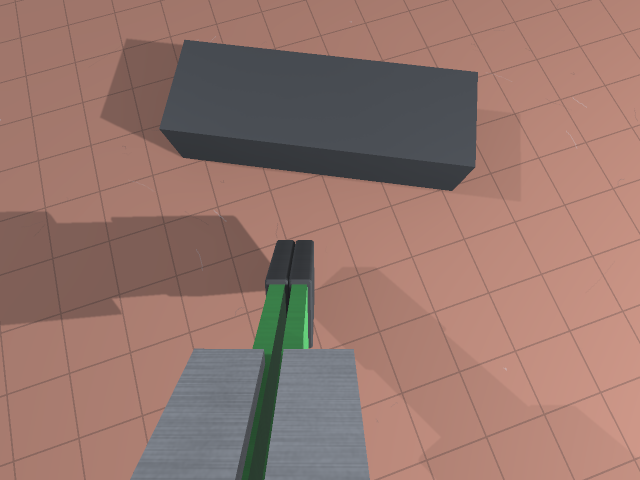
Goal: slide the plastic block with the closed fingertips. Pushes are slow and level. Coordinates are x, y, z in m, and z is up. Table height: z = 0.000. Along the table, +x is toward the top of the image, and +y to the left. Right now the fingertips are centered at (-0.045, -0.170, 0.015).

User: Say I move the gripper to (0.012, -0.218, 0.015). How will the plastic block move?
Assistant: It slides, and turns counterclockwise by about 20° (seen from above).

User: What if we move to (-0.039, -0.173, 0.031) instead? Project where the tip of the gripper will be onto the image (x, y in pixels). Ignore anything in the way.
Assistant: (302, 247)

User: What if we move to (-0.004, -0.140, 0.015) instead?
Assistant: (227, 175)

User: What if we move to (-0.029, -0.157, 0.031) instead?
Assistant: (257, 221)

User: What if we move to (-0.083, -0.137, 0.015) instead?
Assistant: (203, 373)

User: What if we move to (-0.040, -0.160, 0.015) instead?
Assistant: (271, 257)
